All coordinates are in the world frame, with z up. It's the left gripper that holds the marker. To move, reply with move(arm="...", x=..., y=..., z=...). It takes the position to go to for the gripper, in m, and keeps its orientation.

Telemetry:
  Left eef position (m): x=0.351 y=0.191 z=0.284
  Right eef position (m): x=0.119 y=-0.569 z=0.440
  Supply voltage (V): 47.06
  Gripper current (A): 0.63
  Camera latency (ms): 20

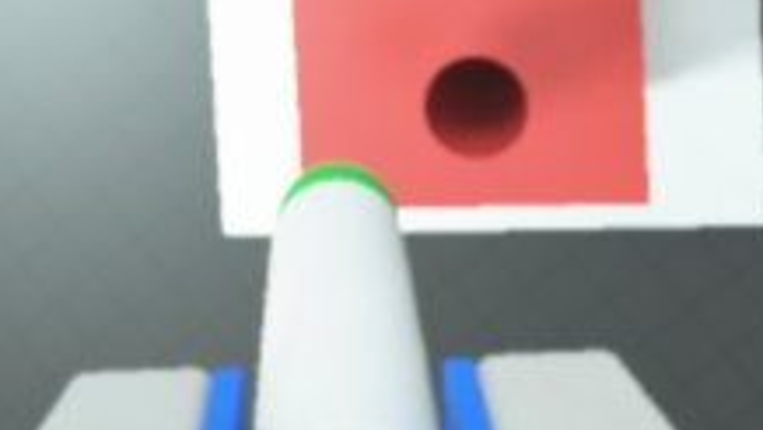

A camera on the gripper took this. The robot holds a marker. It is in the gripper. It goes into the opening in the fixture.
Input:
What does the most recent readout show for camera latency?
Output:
20 ms
